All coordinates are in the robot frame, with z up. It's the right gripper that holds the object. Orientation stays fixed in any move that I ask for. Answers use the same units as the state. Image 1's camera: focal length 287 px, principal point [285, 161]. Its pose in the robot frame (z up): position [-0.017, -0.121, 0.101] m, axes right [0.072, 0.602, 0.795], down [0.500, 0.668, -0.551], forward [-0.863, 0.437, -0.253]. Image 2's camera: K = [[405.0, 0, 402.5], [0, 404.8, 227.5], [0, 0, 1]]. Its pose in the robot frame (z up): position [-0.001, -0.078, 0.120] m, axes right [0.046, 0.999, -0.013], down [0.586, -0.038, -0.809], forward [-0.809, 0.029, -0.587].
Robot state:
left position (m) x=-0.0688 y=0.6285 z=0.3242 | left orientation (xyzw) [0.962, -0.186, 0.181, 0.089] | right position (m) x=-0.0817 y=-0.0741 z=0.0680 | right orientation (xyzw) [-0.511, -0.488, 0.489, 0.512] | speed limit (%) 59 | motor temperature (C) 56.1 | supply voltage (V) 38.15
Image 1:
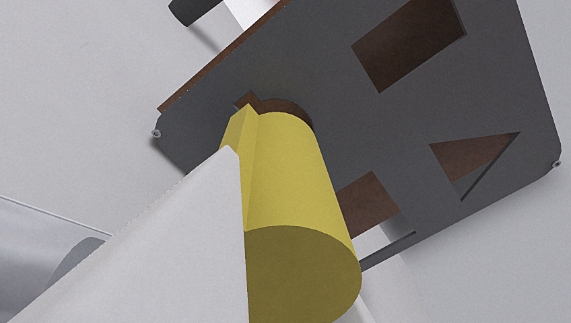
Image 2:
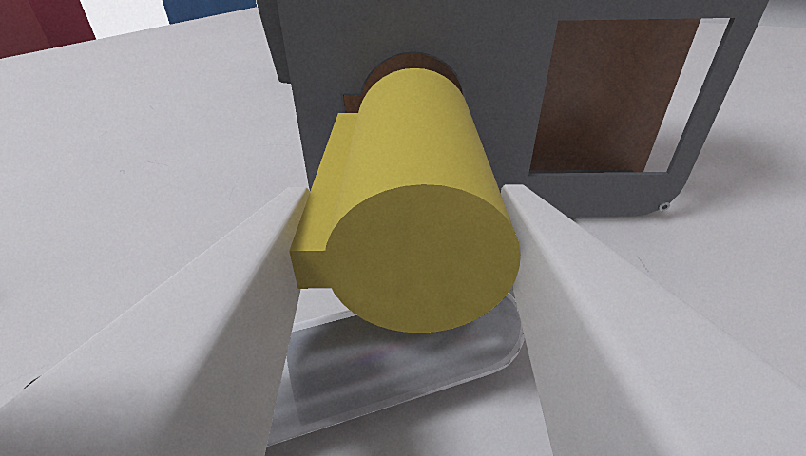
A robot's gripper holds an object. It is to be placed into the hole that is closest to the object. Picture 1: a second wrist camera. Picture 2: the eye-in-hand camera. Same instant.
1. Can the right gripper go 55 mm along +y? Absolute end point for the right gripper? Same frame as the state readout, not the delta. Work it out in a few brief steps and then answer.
Now at x=-0.0817 y=-0.0741 z=0.0680
Move by x=0.0000 y=0.0550 z=0.0000
x: -0.0817 + 0.0000 = -0.0817
y: -0.0741 + 0.0550 = -0.0191
z: 0.0680 + 0.0000 = 0.0680
=> x=-0.0817 y=-0.0191 z=0.0680

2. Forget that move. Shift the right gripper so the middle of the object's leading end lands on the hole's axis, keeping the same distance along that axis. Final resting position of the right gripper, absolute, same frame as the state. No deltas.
x=-0.0817 y=-0.0742 z=0.0681
